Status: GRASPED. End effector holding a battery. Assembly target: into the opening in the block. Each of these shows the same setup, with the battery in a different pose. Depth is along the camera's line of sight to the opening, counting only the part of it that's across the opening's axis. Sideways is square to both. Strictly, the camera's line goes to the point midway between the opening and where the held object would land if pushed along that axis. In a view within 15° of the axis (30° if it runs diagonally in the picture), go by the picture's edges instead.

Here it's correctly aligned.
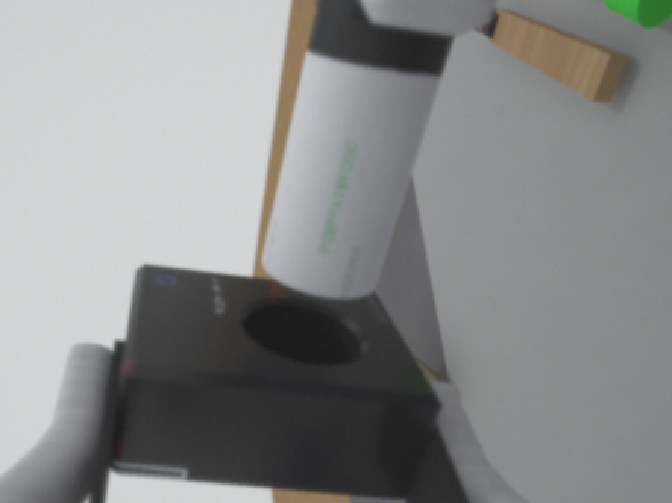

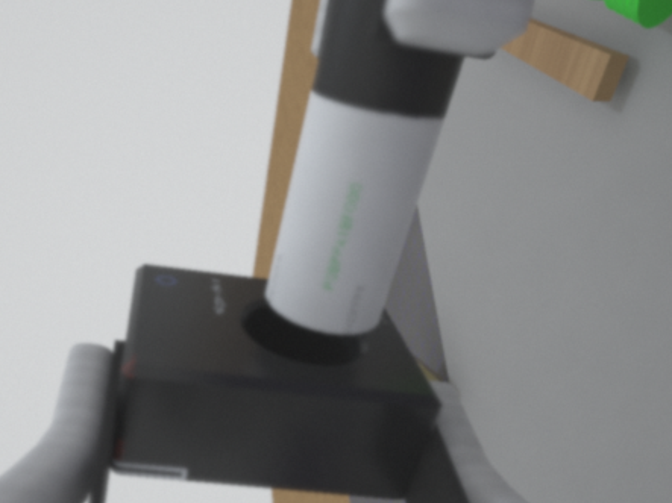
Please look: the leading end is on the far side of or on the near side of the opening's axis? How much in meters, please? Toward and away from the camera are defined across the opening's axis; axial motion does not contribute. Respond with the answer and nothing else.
Near side, 0.0011 m
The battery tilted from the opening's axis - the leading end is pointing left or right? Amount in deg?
0°
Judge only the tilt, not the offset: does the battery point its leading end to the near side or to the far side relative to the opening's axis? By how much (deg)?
0°

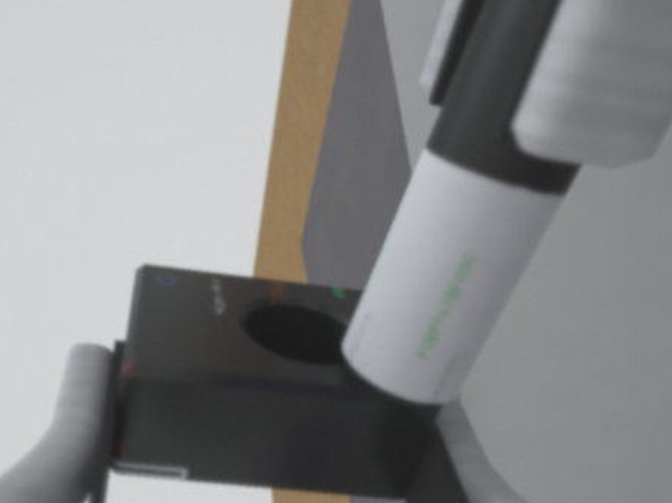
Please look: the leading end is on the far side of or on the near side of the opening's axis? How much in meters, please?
Near side, 0.0045 m
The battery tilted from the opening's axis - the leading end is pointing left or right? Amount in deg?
Left, 5°

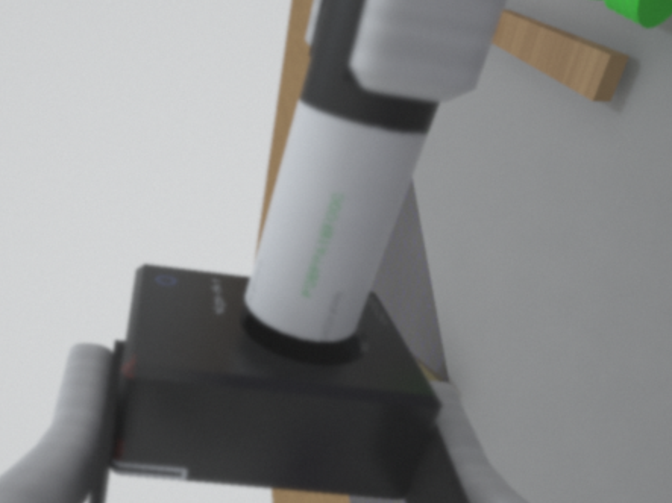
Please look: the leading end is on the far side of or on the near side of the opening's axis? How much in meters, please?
Near side, 0.0015 m
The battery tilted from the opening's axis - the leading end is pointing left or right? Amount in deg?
Left, 3°

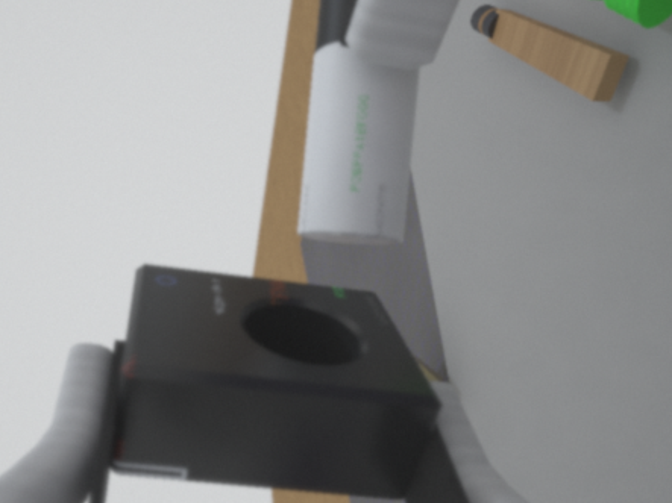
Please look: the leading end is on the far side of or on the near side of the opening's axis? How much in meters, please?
Far side, 0.0149 m
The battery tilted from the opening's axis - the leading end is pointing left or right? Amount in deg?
Right, 10°
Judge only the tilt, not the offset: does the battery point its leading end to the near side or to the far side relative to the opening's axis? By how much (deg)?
Near side, 25°

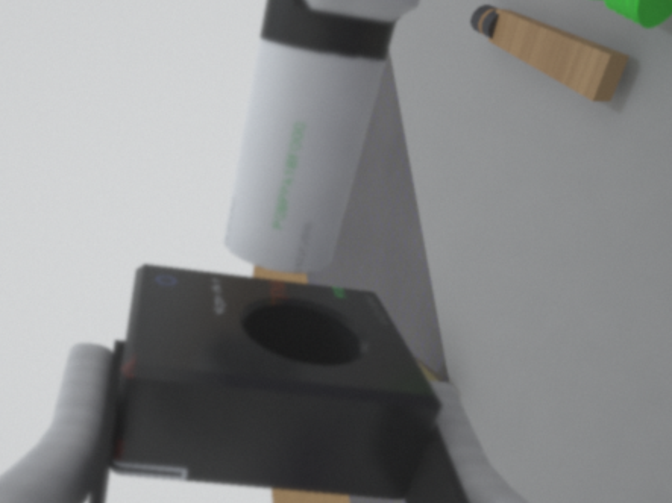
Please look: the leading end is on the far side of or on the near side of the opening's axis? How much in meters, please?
Far side, 0.0050 m
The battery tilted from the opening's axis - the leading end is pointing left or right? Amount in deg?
0°
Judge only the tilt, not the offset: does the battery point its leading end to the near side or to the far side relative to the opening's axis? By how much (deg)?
0°
